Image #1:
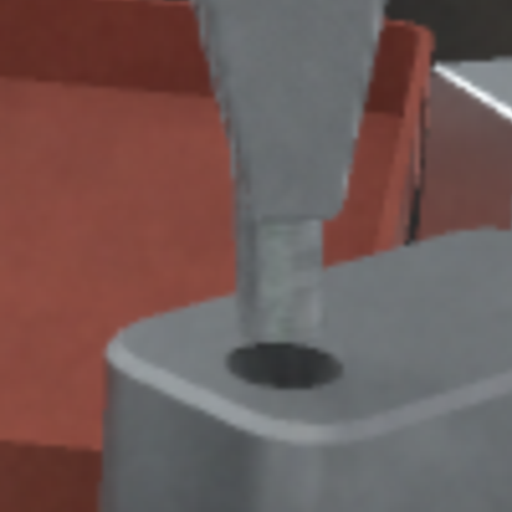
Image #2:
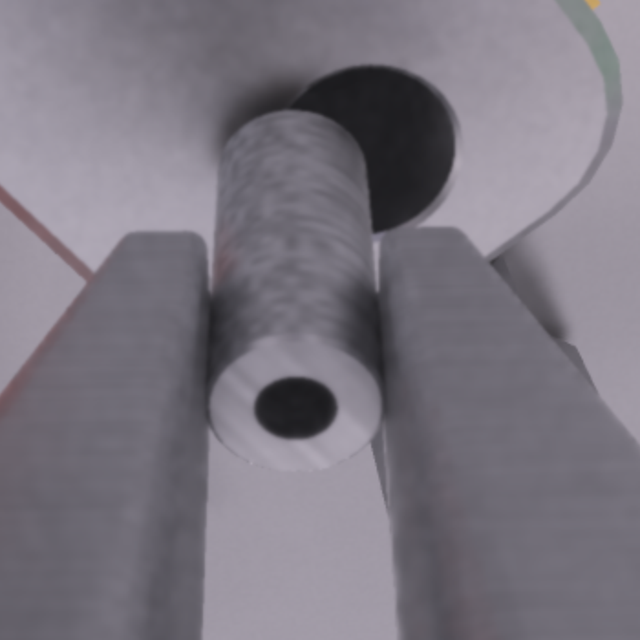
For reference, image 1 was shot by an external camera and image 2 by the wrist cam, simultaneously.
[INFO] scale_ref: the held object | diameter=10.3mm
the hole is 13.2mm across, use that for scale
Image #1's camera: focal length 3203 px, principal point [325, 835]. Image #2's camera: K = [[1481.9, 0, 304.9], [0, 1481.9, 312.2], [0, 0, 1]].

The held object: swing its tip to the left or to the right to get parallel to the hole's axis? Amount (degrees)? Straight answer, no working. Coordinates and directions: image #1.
left, 5°

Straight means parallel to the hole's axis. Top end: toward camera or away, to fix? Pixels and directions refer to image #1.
toward

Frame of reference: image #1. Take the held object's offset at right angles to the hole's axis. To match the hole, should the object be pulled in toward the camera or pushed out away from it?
Pulled in

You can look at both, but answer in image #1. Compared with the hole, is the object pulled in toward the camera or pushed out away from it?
Pushed out

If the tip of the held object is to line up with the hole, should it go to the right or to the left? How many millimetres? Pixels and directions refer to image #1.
right, 0.6 mm
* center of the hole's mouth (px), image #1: [283, 365]
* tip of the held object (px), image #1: [281, 329]
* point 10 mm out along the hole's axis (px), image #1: [288, 285]
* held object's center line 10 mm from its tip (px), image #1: [278, 246]
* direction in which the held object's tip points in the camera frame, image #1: [0.03, 0.90, 0.43]
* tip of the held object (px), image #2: [292, 175]
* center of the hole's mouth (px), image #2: [365, 157]
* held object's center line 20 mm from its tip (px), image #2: [295, 357]
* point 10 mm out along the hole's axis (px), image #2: [387, 225]
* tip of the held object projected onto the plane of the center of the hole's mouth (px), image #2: [288, 160]
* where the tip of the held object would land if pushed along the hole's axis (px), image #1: [279, 348]

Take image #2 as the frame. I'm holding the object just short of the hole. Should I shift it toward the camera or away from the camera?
I should shift it away from the camera.

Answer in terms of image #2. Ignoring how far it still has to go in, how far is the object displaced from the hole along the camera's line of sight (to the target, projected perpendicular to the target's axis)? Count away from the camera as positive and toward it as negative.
-1.4 mm
